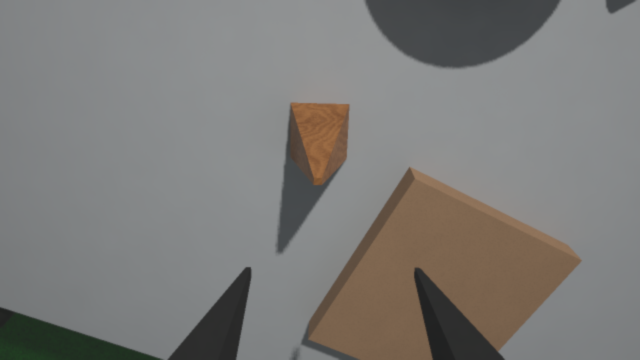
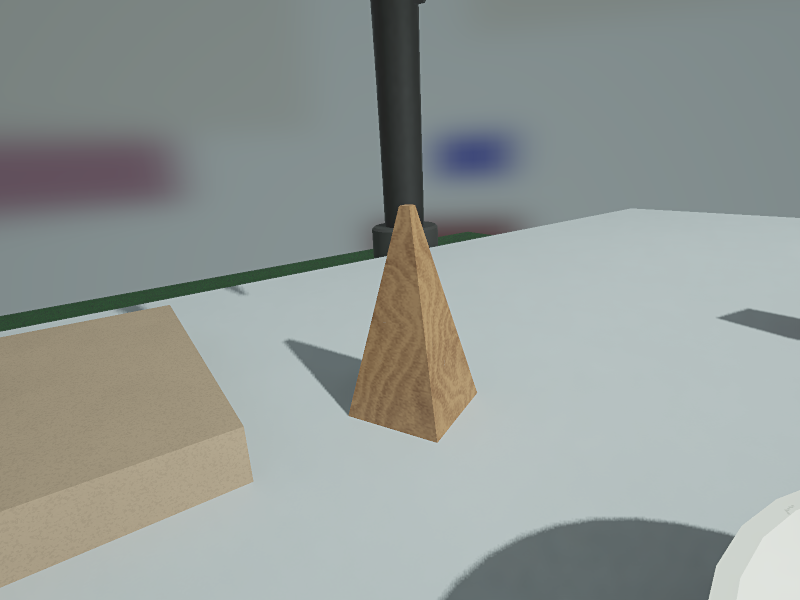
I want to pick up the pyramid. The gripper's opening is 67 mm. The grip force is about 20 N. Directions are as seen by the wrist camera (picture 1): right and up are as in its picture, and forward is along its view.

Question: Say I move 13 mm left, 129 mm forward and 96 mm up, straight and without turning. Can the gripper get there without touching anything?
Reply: Yes.

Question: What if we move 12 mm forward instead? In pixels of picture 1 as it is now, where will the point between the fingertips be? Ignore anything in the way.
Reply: (331, 265)

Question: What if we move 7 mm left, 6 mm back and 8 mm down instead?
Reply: (316, 295)

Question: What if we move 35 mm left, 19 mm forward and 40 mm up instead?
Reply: (253, 174)

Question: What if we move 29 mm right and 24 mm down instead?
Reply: (403, 329)

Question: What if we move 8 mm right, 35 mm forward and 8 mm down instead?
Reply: (346, 273)

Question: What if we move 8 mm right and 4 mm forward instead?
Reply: (352, 269)

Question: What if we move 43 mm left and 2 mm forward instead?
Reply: (230, 270)
